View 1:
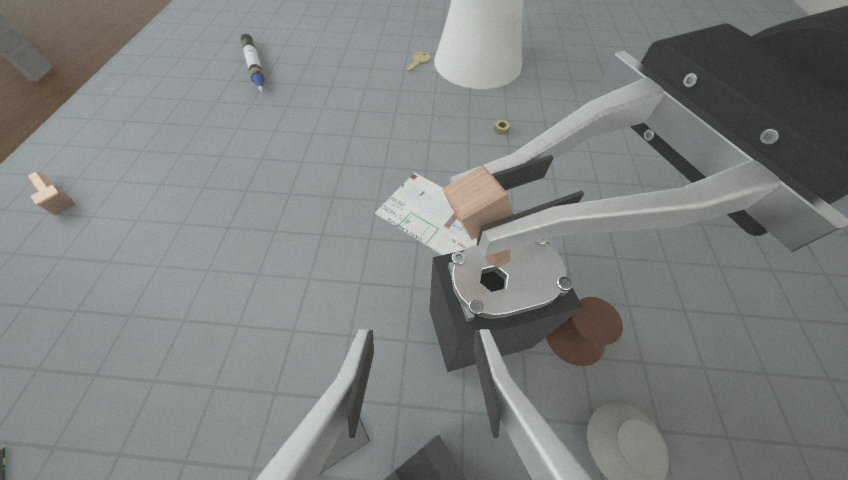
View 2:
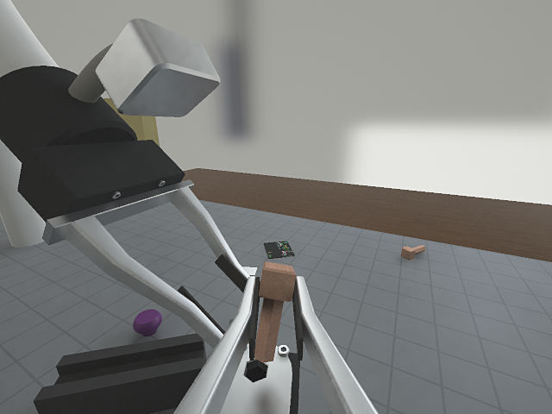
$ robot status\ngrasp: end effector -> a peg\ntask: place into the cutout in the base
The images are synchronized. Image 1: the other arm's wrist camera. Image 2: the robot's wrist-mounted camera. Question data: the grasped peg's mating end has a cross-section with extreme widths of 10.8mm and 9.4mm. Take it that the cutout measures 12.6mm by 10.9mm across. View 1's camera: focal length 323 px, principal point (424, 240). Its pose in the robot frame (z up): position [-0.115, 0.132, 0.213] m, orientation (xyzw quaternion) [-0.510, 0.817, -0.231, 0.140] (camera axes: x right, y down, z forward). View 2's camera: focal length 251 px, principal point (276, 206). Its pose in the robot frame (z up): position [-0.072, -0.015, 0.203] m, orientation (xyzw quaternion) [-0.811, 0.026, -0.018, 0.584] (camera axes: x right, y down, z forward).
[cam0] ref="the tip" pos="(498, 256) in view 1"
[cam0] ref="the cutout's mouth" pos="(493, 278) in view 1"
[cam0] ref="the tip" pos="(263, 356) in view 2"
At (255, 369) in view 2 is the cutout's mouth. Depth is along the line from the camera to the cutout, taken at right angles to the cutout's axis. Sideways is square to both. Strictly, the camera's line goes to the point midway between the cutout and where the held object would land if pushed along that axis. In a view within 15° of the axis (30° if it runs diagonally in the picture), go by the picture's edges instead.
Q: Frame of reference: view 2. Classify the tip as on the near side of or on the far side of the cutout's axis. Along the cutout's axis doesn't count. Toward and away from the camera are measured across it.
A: Near side
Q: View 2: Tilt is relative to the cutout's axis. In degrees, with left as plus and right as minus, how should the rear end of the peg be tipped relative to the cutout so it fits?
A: +12°
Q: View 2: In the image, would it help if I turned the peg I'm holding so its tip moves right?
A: Yes
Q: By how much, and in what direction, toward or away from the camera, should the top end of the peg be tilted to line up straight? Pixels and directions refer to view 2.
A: 19° toward the camera
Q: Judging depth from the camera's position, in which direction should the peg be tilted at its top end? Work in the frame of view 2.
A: Toward the camera's position
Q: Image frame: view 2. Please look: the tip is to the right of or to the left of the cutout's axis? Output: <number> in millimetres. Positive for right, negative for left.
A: 4
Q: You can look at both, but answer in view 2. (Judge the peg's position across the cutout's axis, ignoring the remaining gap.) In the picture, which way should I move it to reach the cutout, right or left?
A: left
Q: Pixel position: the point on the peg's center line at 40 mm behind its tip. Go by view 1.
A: (474, 195)
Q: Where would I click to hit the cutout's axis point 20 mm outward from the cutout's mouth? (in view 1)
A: (504, 256)
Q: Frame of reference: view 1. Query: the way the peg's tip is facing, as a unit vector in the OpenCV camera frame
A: [0.37, 0.51, 0.78]
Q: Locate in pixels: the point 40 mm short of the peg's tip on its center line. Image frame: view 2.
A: (278, 272)
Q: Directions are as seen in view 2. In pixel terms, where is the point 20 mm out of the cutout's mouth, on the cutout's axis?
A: (254, 338)
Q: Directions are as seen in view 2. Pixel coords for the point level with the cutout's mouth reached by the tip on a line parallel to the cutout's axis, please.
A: (263, 373)
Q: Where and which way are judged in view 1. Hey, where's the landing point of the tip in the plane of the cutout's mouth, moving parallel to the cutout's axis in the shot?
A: (493, 268)
